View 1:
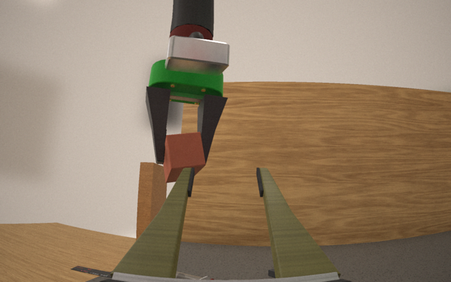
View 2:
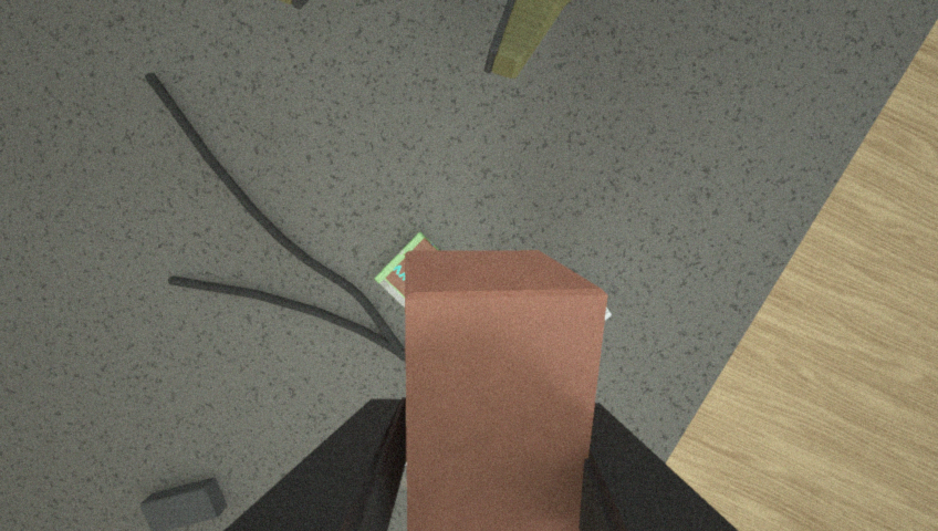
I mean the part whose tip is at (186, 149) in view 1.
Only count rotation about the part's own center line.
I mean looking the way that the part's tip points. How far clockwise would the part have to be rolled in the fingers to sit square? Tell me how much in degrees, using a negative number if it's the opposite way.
-12

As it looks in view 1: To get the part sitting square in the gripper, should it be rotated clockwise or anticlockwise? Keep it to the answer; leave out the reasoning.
clockwise

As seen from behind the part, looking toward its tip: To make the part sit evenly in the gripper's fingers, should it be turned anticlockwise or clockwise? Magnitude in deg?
anticlockwise, 12 deg

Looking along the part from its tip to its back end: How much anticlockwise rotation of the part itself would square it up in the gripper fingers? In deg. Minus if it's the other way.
-12
